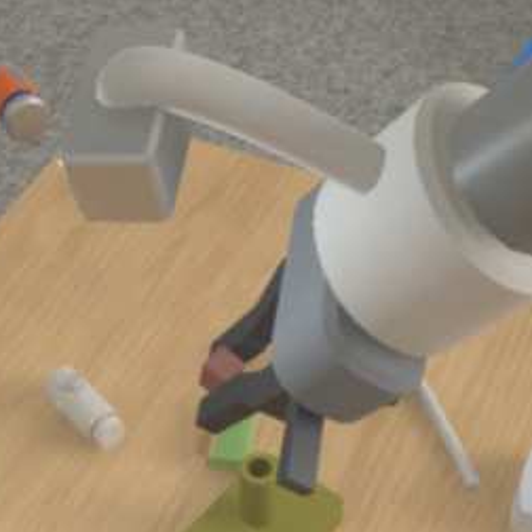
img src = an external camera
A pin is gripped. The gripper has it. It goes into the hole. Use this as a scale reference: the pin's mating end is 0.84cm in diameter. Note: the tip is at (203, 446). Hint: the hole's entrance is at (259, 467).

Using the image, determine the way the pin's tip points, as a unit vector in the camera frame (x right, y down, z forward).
[-0.17, 0.40, 0.90]

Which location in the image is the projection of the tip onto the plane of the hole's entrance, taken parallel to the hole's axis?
(204, 463)

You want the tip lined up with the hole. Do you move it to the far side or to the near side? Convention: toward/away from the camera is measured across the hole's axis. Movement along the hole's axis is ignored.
Near side

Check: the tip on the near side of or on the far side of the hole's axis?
Far side

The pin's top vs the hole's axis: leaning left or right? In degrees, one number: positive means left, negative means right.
-9

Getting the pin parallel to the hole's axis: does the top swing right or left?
Left

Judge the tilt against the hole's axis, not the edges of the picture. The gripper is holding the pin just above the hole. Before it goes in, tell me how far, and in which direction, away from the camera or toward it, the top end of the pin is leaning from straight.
10 degrees, toward the camera

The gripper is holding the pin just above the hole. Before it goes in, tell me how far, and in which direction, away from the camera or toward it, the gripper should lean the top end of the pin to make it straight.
10 degrees, away from the camera

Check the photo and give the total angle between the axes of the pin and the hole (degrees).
14
